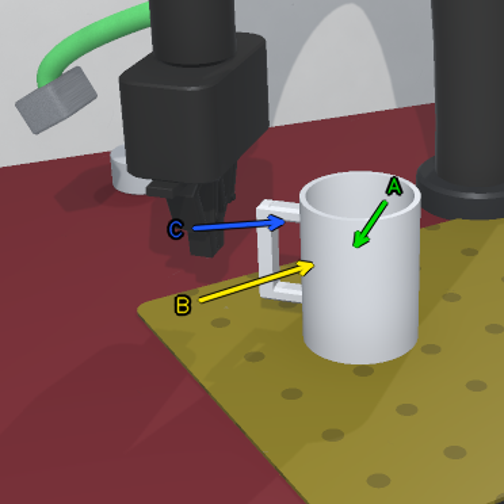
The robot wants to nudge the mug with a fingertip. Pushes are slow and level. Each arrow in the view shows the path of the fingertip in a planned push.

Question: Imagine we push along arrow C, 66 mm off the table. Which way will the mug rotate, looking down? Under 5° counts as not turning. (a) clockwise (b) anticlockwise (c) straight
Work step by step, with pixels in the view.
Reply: The push goes from (194, 228) to (281, 222).
In the view, it goes mostly right.
The center of mass is at (350, 273). Projected to the push's height, it's at (349, 236).
The push's line passes above the center of mass.
Pushing right, above the center of mass, turns it clockwise.
Answer: a
